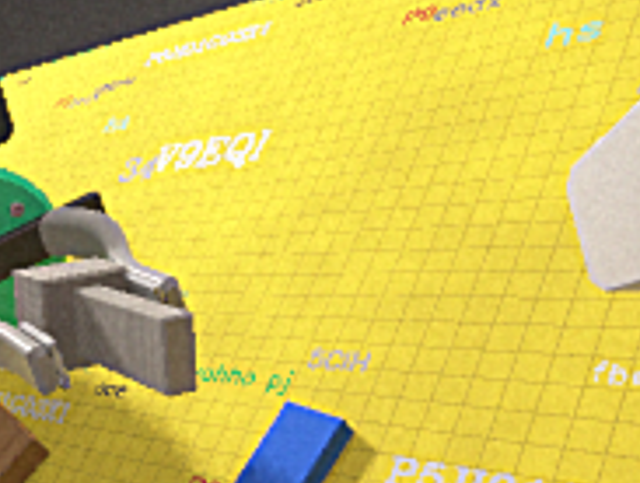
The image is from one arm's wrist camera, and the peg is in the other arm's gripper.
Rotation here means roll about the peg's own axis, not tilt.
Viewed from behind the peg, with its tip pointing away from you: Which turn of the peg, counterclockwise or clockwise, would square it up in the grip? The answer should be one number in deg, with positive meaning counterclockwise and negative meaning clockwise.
-18
